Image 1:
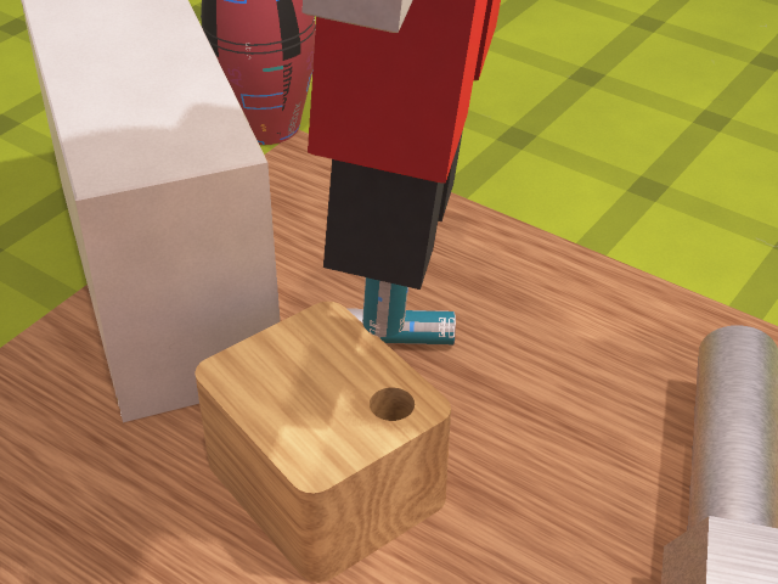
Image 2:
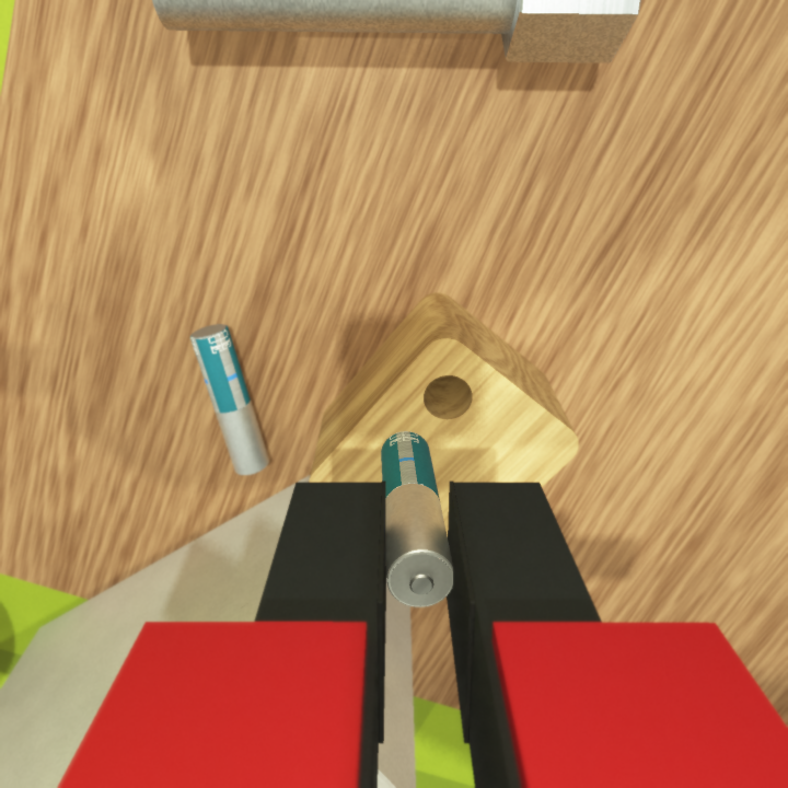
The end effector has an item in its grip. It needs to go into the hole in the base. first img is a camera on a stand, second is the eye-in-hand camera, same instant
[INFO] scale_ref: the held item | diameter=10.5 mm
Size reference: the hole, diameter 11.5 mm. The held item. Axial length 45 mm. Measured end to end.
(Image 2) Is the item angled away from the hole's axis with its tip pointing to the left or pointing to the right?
Left
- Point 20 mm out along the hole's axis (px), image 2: x=454, y=439
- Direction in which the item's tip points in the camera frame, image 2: [-0.03, -0.34, 0.94]
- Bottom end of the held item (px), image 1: x=383, y=323
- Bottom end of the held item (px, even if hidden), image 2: x=405, y=452

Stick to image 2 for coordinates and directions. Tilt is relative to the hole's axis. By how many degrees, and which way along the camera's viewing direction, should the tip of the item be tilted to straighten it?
4.0° toward the camera

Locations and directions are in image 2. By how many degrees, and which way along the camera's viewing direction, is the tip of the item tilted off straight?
4.0° away from the camera
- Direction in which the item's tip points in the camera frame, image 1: [-0.07, 0.71, 0.70]
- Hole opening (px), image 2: x=447, y=397
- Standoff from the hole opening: 17.6 mm
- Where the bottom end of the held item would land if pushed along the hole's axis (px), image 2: x=404, y=415
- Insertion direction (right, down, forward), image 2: [0.00, -0.41, 0.91]
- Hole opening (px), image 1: x=392, y=403

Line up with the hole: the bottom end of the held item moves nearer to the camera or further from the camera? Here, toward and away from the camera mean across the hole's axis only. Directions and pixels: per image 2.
Nearer
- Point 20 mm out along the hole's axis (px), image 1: x=392, y=346
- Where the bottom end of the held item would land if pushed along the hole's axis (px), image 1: x=383, y=372
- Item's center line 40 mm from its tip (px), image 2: x=419, y=564

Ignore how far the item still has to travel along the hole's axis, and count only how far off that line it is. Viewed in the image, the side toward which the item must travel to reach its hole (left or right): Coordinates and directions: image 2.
Right

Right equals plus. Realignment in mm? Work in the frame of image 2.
10.7 mm
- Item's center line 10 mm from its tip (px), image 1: x=385, y=294

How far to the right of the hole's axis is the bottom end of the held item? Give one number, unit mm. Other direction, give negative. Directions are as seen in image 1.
-2.3

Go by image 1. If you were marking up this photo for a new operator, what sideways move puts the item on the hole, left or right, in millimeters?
Right, 2.3 mm
